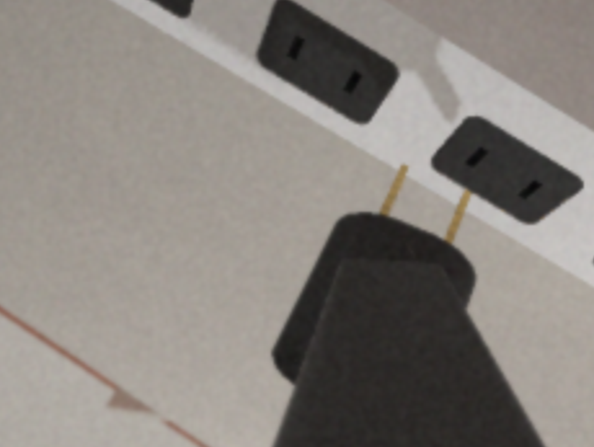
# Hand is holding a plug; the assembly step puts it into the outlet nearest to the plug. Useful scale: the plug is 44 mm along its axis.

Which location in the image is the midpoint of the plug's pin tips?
(433, 185)

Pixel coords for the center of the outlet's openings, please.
(503, 173)

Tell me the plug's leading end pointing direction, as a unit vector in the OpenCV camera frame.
[0.36, -0.78, 0.51]

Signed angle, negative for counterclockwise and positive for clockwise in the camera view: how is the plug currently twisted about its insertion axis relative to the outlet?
-13°

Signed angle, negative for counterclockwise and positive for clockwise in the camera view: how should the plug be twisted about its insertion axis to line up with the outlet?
13°

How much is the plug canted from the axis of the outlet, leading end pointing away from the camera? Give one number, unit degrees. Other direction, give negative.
-1

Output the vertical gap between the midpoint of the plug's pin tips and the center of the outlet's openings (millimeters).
10.5 mm

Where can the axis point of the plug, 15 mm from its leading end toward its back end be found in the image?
(407, 248)

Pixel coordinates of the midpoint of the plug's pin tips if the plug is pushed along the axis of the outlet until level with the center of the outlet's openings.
(451, 146)

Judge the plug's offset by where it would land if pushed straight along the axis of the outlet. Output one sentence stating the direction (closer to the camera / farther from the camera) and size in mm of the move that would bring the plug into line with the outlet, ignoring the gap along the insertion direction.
Move it 1.9 mm farther from the camera.

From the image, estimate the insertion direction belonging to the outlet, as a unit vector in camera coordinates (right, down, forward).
[0.38, -0.77, 0.52]
